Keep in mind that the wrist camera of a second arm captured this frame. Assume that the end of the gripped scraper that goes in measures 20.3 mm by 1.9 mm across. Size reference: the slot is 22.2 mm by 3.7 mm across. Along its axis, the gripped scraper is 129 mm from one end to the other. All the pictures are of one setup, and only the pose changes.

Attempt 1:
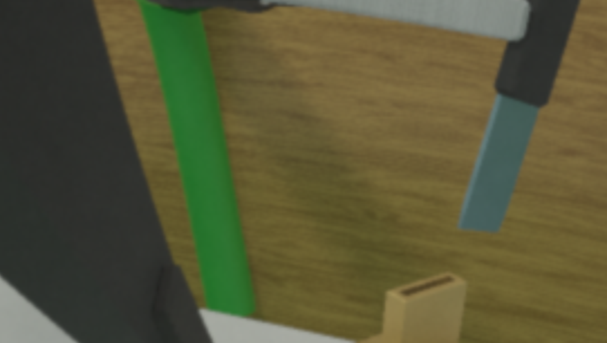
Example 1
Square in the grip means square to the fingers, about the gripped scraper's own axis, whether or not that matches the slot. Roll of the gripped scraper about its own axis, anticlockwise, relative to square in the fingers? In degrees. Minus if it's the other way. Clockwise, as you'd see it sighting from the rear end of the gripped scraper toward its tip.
-6
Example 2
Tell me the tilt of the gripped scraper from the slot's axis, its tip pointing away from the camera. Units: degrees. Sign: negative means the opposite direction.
-11
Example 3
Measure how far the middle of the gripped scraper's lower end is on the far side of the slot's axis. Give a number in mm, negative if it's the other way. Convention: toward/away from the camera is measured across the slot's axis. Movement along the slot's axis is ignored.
13.2
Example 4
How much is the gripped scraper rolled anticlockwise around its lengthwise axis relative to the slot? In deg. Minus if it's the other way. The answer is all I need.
0
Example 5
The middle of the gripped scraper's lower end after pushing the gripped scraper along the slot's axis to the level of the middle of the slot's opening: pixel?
(471, 274)
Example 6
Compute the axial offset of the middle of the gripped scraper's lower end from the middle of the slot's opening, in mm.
15.6

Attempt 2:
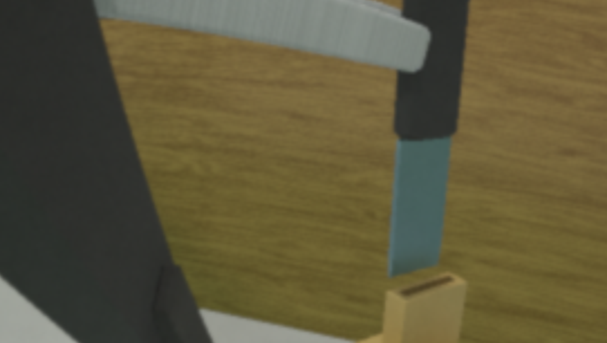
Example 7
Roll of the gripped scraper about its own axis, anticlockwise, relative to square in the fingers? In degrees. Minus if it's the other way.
-30
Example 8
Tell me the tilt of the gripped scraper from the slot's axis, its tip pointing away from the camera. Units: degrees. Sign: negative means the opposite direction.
-2
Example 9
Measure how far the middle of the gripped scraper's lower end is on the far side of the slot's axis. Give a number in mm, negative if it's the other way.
5.0
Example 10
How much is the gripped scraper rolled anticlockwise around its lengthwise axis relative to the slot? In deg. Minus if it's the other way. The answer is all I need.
-2
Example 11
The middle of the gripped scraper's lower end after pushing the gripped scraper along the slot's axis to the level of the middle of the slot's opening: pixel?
(413, 277)
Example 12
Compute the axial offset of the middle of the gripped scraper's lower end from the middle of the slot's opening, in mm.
2.2

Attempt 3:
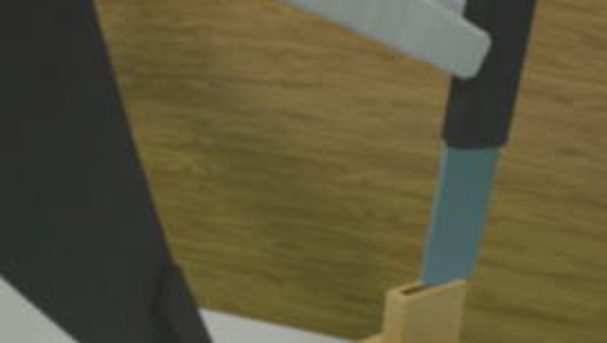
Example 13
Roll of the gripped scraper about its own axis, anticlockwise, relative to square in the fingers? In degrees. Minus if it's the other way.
-27
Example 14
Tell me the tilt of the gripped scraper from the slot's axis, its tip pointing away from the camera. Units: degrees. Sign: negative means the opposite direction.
0
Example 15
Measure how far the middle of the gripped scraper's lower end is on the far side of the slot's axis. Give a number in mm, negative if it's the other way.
-4.3
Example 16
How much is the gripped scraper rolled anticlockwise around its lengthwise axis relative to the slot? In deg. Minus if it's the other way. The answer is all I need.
-4
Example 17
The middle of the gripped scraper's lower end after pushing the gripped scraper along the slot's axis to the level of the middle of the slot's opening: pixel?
(444, 293)
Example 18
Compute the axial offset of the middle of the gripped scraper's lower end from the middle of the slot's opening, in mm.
4.2

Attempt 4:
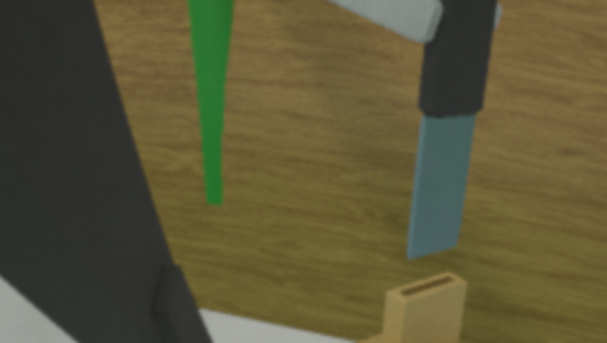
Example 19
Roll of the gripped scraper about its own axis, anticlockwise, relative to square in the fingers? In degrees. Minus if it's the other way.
0
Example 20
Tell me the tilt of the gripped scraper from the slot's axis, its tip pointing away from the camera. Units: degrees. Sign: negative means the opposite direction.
0
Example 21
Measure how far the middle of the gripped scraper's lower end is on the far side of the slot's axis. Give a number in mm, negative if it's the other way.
0.0
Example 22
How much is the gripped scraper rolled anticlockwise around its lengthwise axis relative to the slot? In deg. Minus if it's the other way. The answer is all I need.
0
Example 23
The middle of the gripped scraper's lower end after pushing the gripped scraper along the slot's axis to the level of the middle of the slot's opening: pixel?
(428, 285)
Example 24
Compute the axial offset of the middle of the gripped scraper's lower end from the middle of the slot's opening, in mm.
11.4

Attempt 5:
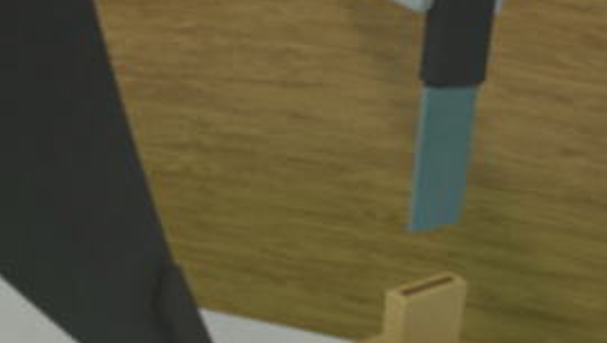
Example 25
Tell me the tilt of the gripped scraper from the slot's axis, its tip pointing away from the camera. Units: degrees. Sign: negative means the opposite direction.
0
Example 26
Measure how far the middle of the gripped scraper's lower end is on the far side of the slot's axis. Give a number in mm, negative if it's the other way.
-0.2
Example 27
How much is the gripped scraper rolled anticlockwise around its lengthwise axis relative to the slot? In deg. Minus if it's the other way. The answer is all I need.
0
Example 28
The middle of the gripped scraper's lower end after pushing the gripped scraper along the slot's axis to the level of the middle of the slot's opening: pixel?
(426, 285)
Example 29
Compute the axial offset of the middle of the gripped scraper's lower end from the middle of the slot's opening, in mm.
19.8

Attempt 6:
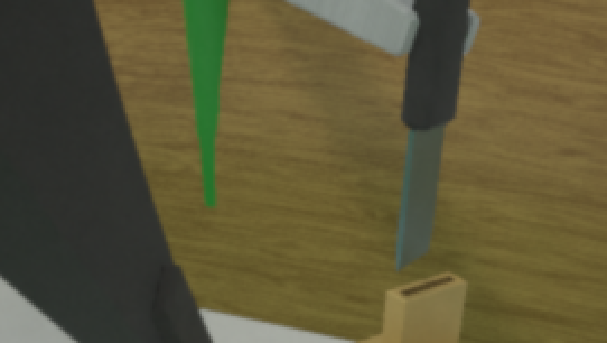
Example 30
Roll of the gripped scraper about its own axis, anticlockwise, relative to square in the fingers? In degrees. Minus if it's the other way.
19
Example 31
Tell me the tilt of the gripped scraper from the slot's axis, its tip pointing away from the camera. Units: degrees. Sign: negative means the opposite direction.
0
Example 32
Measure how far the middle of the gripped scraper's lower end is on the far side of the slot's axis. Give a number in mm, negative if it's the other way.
2.1
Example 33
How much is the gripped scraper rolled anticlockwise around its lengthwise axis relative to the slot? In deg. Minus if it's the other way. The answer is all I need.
19
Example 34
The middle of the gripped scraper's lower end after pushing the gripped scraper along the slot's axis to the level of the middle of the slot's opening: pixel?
(410, 280)
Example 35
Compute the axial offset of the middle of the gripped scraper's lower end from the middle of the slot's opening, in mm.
7.0

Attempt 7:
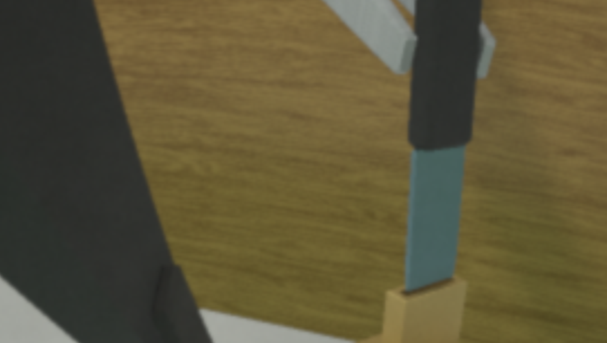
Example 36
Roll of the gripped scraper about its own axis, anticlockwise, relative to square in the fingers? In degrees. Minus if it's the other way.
22
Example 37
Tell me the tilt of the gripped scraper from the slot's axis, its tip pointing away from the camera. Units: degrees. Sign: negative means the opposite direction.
-3
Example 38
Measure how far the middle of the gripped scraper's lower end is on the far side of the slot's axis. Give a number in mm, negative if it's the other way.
-0.5
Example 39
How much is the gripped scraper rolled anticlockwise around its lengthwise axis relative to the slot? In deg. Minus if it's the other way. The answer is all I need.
0
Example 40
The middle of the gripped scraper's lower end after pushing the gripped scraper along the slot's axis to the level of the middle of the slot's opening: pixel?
(429, 286)
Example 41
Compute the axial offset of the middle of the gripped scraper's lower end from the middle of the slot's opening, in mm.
1.3

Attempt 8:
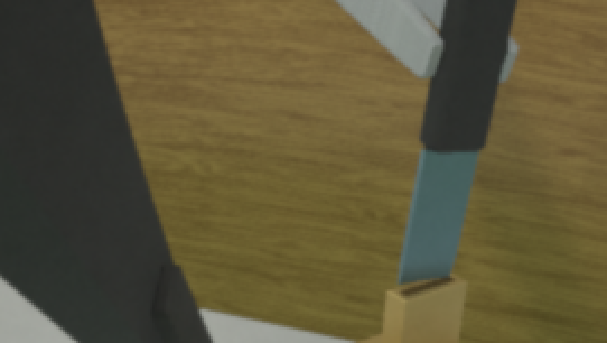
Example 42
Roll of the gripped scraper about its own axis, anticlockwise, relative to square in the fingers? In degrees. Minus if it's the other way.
9
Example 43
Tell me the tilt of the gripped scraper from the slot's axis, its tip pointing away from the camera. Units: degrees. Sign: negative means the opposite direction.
1
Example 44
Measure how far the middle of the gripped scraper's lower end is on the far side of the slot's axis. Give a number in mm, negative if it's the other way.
2.0
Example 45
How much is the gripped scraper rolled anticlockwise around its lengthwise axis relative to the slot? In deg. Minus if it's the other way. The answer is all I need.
-7
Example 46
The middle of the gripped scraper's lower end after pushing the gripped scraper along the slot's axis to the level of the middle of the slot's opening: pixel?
(424, 282)
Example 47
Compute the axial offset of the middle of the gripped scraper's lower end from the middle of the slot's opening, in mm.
0.9
